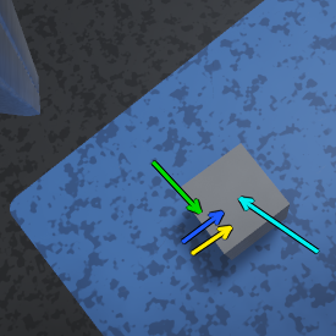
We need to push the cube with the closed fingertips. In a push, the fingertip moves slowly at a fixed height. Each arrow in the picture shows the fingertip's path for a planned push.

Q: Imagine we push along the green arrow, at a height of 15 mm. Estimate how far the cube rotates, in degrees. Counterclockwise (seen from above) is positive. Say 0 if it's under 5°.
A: 34
